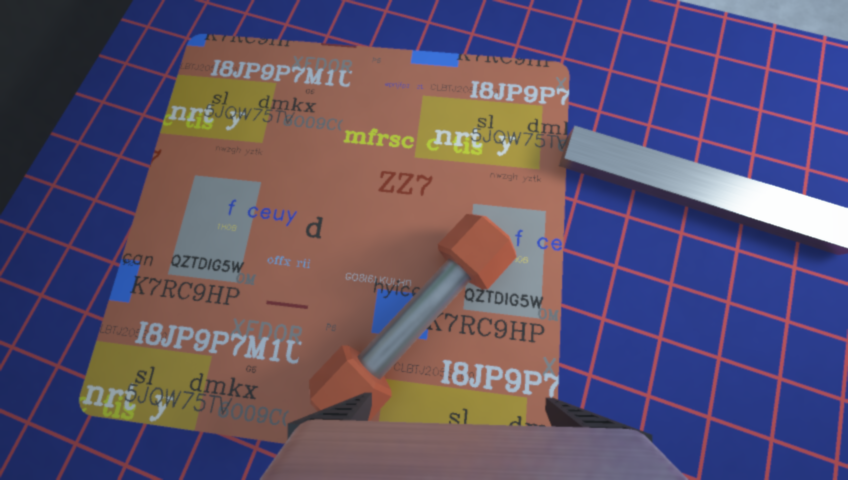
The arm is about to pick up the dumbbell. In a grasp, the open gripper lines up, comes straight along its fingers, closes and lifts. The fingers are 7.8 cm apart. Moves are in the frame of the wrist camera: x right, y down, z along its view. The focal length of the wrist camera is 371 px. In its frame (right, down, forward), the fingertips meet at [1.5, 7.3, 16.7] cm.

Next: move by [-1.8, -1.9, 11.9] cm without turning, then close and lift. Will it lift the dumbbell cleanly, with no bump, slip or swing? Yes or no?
No

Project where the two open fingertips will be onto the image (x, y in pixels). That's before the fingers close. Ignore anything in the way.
[369, 309] and [470, 311]
